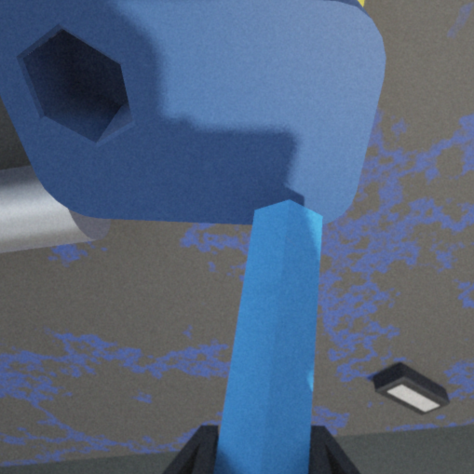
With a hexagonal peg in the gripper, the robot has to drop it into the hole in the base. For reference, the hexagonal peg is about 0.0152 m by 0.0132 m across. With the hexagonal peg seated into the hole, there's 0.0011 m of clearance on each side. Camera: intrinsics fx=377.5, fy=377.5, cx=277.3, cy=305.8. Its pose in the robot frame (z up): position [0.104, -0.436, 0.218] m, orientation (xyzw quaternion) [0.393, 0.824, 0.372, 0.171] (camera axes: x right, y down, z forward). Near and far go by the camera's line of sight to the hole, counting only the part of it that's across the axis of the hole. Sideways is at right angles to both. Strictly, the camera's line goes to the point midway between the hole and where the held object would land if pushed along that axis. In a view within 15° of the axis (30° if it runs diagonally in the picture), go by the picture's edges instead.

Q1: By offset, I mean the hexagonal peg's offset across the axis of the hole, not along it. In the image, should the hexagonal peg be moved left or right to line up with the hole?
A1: Left
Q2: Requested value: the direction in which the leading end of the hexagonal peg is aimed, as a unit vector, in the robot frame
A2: [-0.28, -0.09, -0.96]
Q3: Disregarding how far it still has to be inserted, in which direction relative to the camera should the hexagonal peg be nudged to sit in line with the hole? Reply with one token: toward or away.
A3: toward
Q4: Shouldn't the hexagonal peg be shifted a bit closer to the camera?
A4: Yes
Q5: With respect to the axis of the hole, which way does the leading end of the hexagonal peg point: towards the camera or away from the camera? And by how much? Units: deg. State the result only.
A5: 17 degrees towards
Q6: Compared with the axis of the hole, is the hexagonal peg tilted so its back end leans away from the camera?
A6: Yes
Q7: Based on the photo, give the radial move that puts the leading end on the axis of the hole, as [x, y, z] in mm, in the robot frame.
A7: [4.9, -41.7, 0.0]
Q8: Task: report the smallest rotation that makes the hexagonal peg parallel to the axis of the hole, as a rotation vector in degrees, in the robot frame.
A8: [5, -16, 0]
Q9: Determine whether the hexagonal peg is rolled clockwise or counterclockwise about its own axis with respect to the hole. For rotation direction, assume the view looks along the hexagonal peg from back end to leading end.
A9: Counterclockwise
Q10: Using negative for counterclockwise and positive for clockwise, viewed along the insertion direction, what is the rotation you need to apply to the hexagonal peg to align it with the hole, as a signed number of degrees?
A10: +2°
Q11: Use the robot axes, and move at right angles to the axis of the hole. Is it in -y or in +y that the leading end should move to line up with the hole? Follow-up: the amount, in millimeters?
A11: 41.7 mm -y
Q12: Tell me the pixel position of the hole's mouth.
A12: [79, 92]
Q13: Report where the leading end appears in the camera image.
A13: [288, 223]
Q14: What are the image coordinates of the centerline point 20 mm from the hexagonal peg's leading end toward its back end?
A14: [278, 312]
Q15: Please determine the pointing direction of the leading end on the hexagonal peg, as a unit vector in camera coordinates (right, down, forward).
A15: [0.10, -0.89, 0.44]
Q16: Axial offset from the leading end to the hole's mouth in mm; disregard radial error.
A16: 5.8 mm
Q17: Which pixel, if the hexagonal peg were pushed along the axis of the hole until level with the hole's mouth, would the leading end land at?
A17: [287, 207]
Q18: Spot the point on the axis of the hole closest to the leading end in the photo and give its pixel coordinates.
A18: [67, 106]
